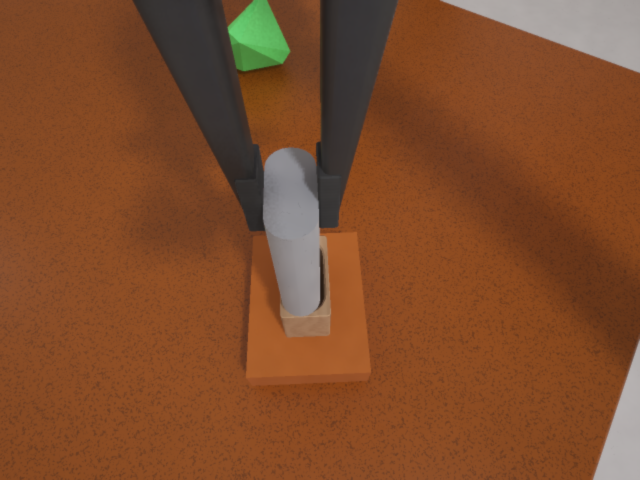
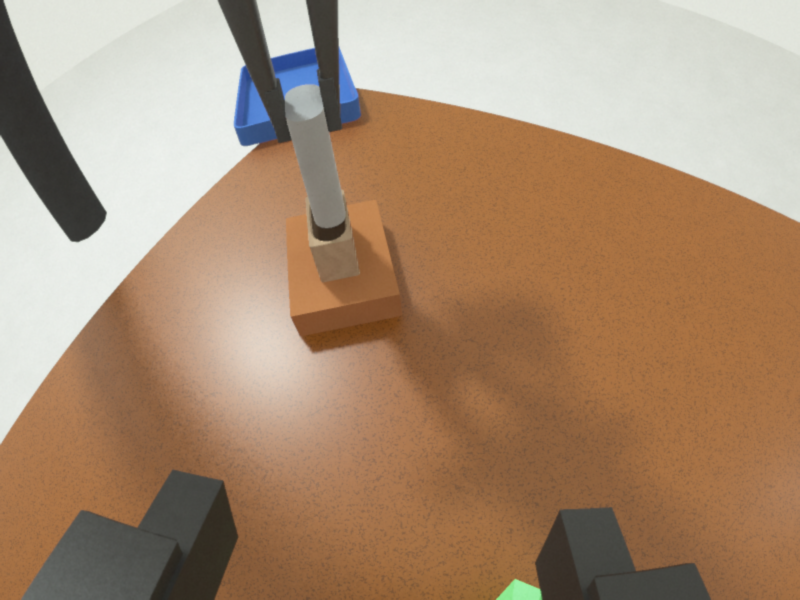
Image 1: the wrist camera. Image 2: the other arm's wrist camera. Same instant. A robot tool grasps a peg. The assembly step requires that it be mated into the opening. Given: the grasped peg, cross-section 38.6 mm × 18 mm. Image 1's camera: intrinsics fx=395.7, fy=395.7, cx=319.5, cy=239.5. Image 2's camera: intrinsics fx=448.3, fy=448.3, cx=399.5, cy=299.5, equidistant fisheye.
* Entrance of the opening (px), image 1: (304, 274)
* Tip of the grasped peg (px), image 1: (300, 278)
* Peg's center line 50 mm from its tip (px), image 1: (294, 221)
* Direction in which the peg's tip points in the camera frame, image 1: [0.01, 0.51, 0.86]
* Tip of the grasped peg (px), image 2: (328, 204)
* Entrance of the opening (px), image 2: (327, 216)
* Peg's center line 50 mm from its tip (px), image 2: (310, 133)
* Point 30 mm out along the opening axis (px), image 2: (316, 176)
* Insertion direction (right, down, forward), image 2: [0.07, 0.59, 0.81]
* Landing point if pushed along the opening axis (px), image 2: (329, 210)
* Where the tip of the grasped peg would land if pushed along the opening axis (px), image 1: (300, 282)
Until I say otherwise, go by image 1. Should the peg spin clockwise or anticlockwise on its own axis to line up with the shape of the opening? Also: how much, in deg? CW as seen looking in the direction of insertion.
0°
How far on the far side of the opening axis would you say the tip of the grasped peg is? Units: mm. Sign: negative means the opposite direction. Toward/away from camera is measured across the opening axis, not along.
-4
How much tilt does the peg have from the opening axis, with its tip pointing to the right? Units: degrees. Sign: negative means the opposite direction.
0
